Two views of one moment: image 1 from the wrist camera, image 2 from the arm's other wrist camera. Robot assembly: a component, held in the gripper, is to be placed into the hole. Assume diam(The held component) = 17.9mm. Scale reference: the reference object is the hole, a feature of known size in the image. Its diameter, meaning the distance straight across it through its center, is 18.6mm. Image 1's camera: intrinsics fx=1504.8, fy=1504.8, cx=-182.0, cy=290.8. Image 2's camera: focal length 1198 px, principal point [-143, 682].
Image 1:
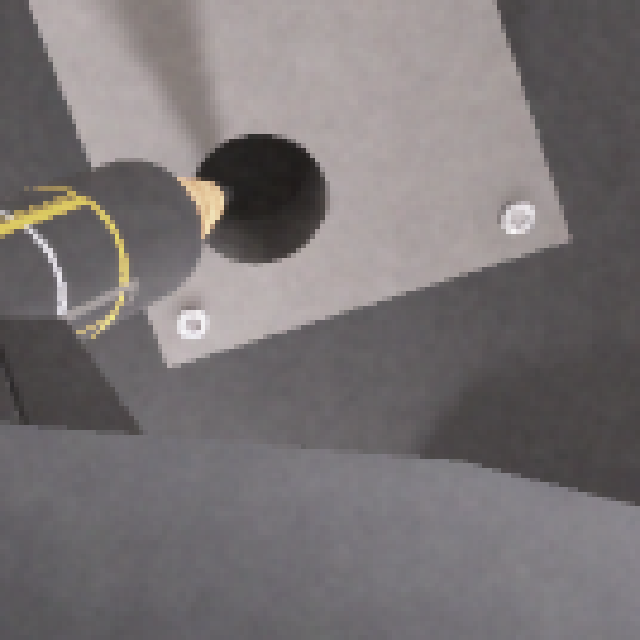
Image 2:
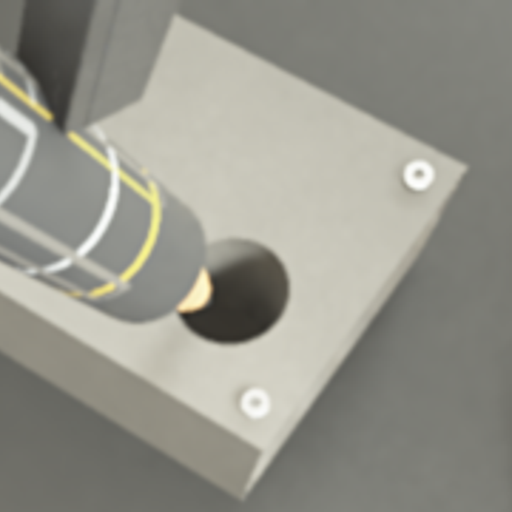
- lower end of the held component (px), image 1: [226, 192]
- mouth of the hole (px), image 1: [257, 199]
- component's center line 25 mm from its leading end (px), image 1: [151, 223]
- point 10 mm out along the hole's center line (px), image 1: [262, 216]
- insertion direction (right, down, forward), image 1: [0.21, -0.28, 0.94]
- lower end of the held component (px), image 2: [205, 300]
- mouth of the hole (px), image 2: [231, 291]
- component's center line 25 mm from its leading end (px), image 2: [157, 268]
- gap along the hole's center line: 1 mm
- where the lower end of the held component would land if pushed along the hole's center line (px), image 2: [205, 301]
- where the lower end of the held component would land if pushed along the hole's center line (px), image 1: [225, 191]
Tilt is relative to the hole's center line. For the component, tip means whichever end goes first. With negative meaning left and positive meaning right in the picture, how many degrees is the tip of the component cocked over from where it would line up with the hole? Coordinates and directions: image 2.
18°
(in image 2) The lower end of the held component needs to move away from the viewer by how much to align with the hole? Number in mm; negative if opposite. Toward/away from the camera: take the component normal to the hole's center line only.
2
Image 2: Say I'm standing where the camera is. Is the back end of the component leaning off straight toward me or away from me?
Toward
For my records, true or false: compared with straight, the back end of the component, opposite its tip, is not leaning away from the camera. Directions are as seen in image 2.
True
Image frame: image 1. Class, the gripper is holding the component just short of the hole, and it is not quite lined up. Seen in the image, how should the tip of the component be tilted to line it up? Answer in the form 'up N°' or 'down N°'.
up 2°
